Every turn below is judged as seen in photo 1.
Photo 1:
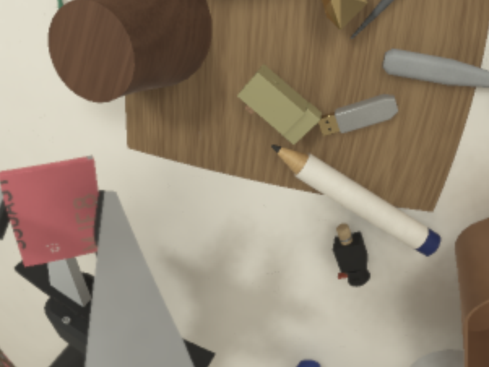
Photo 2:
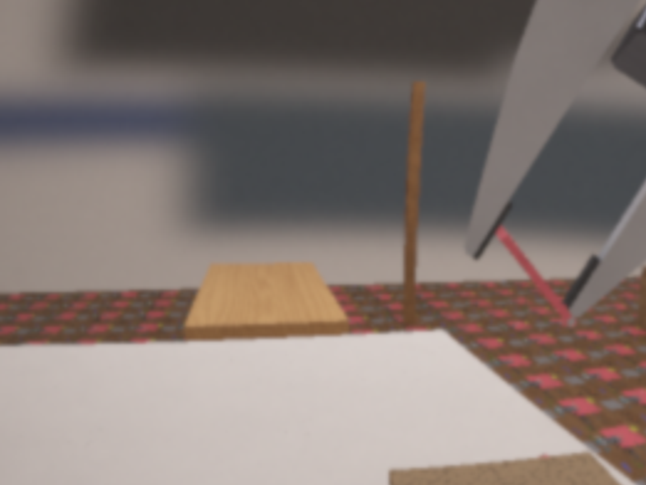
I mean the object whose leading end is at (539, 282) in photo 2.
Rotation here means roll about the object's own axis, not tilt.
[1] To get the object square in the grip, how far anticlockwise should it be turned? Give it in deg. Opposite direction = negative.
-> -20
